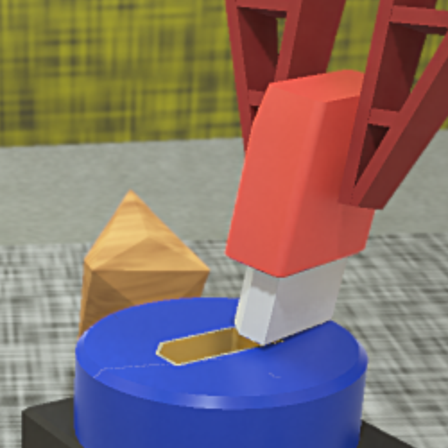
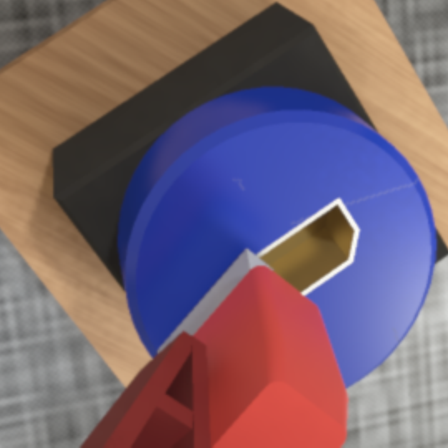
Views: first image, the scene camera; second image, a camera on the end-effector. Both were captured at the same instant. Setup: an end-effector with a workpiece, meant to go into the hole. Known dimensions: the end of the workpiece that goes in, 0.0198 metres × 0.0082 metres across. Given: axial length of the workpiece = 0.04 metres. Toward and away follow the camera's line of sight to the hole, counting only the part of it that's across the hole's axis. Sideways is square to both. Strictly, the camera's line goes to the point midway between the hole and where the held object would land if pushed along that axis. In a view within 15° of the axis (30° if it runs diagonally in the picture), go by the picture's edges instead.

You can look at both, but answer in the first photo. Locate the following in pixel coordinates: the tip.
[278, 324]

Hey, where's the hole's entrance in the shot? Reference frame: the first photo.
[213, 344]

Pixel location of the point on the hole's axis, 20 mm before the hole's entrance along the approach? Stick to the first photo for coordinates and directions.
[220, 226]

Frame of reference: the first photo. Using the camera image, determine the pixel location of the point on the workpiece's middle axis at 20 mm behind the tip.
[306, 210]

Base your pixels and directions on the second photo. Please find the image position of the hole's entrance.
[295, 264]

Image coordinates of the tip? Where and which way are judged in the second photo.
[223, 315]

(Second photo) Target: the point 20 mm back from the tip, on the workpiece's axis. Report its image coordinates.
[230, 386]

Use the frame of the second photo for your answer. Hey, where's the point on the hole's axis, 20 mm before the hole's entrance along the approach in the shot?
[335, 331]

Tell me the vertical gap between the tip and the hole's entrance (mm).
1.2

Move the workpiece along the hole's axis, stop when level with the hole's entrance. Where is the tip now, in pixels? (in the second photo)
[222, 311]

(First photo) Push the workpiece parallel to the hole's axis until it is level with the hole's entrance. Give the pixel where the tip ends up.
[277, 330]

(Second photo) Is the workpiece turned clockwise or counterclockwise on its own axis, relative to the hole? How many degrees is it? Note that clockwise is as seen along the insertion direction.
17° counterclockwise

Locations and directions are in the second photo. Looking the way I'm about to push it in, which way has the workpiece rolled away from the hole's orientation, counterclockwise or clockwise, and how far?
Counterclockwise, 17°.

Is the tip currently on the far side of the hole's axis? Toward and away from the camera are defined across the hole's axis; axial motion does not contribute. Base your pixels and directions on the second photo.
yes

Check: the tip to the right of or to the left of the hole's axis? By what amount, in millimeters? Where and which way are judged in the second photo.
12.6 mm left

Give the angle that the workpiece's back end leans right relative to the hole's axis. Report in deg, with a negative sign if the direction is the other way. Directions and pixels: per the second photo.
-6

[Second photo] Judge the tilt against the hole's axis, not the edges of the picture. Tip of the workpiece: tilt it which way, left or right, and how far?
6° to the left

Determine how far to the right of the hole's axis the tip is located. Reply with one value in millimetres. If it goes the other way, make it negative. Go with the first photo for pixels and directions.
10.3

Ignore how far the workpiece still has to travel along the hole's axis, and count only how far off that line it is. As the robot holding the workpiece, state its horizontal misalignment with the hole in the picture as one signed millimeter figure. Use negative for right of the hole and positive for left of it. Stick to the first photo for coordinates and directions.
-10.3 mm
